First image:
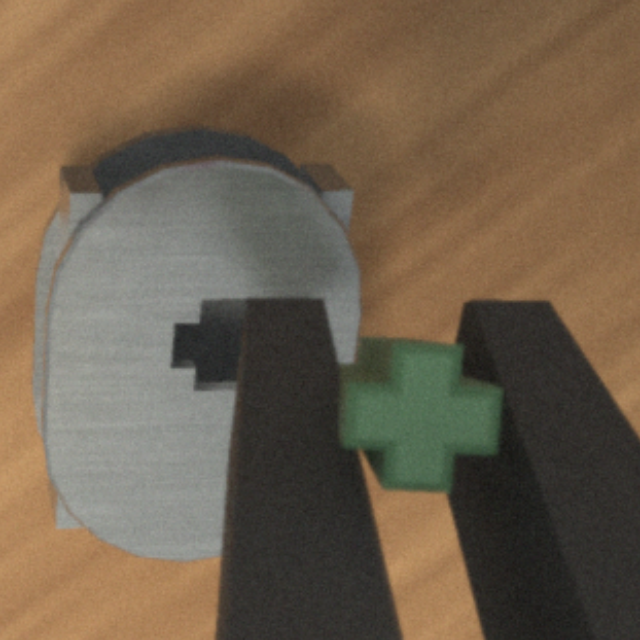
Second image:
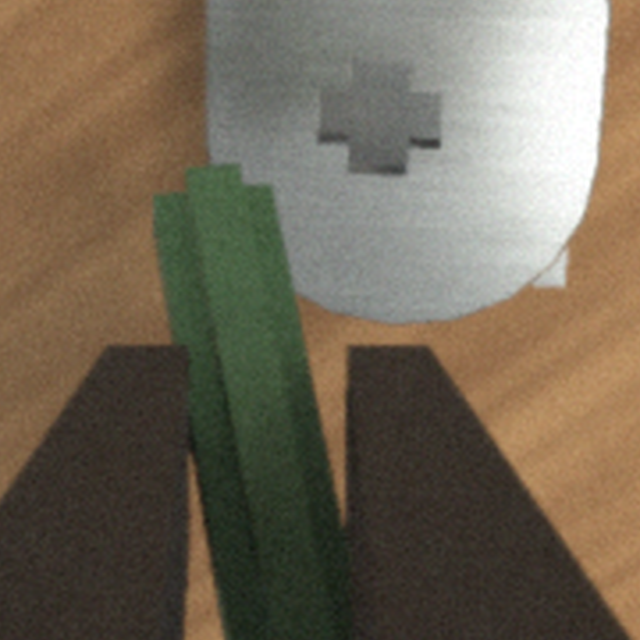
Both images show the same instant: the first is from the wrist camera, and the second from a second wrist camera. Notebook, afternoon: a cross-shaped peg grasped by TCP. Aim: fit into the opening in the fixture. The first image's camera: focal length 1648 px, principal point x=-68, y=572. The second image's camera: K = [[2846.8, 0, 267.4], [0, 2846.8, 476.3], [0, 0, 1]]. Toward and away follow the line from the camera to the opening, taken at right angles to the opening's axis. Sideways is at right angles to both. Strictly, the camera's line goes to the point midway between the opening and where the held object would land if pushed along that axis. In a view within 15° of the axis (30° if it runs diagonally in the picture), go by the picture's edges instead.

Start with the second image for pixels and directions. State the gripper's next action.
Tilt the cross-shaped peg's rear end 17.7 degrees left and 19.0 degrees closer to the camera, pivoting on its tip. Move the cross-shaped peg 11 mm right and 3 mm closer to the camera. Then push it straight in.
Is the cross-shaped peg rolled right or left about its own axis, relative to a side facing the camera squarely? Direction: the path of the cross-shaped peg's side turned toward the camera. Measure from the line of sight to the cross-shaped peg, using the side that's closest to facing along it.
right
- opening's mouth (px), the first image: x=221, y=345
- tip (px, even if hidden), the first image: x=377, y=386
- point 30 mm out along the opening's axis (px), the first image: x=289, y=483
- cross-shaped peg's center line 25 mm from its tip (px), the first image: x=394, y=398
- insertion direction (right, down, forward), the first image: [-0.04, -0.50, 0.86]
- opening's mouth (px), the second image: x=379, y=118
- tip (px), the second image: x=210, y=201
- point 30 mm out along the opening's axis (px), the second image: x=351, y=291
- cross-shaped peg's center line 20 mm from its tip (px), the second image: x=250, y=406
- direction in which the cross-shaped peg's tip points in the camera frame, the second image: [-0.15, -0.78, 0.61]
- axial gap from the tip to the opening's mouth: 14 mm
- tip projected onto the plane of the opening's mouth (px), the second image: x=230, y=127
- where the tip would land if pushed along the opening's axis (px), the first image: x=340, y=329
